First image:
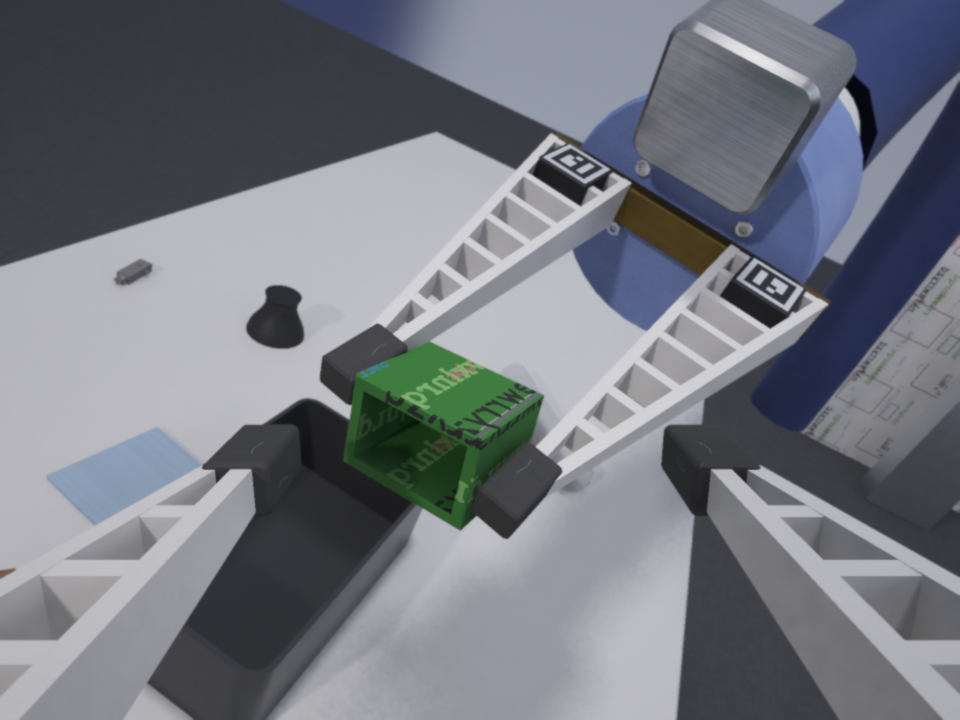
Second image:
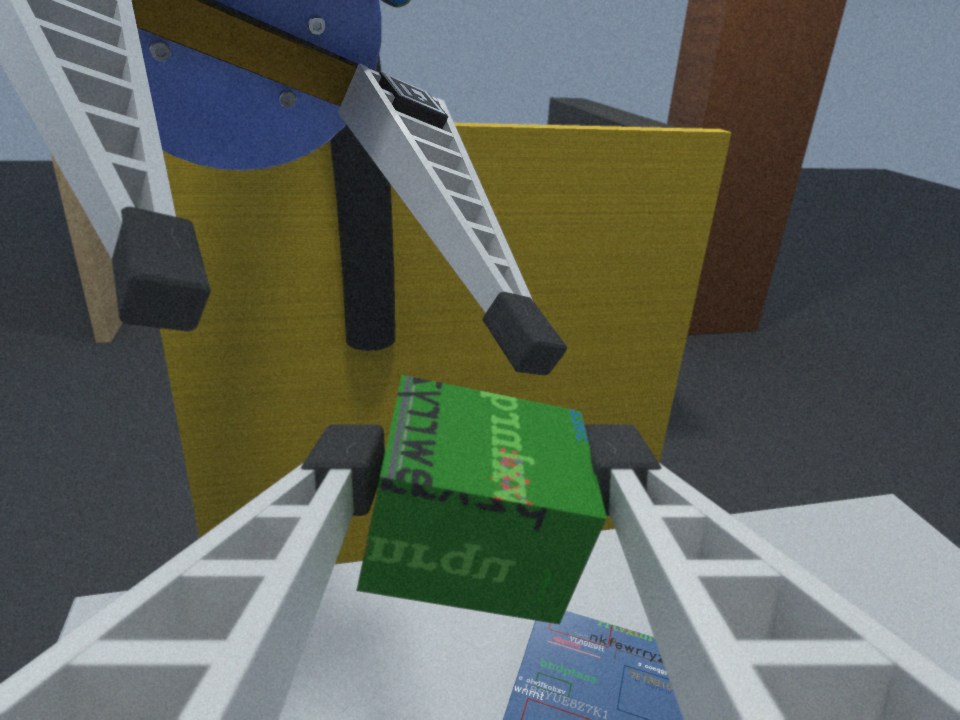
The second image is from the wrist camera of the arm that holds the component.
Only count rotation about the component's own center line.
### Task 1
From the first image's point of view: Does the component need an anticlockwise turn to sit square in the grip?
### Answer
no
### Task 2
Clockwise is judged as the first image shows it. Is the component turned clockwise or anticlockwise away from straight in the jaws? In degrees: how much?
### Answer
14 degrees anticlockwise
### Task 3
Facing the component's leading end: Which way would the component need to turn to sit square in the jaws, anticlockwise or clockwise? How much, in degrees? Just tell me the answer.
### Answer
14 degrees clockwise
